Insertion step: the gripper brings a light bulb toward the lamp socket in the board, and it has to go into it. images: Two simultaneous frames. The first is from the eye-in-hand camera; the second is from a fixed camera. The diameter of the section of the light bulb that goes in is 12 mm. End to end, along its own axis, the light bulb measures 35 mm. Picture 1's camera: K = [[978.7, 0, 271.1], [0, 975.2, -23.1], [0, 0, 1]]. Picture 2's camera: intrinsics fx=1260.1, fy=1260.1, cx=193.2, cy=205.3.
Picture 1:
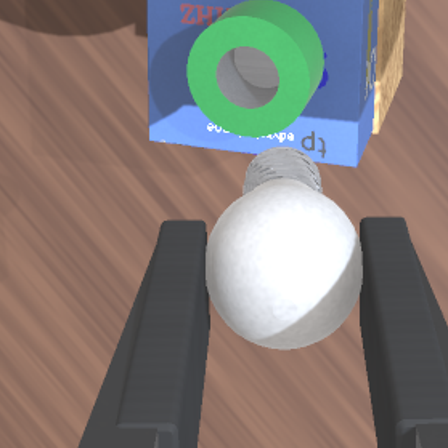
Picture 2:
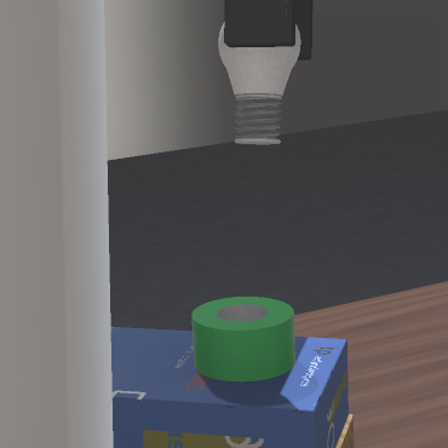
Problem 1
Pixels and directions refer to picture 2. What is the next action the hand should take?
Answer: Tilt the light bulb's back end 3° left and 15° towards the camera, pivoting on its leading end. Move the light bulb 5.3 mm left and 16.5 mm towards the camera. Then guide it straight in.
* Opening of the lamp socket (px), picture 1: (247, 77)
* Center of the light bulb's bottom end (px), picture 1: (282, 179)
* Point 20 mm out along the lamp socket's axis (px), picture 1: (215, 114)
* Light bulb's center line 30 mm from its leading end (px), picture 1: (284, 285)
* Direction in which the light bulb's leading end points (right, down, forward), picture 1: [0.00, -0.24, 0.97]
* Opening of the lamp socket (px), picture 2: (242, 312)
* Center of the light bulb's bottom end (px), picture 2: (257, 143)
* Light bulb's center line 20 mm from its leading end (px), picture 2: (259, 63)
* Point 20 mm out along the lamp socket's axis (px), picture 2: (239, 234)
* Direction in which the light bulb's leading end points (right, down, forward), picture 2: [-0.02, 1.00, -0.01]
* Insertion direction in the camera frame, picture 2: [0.05, 0.97, 0.25]
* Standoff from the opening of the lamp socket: 39.1 mm
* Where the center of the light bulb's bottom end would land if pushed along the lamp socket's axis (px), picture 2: (263, 291)
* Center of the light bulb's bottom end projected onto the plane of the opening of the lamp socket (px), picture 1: (333, 92)
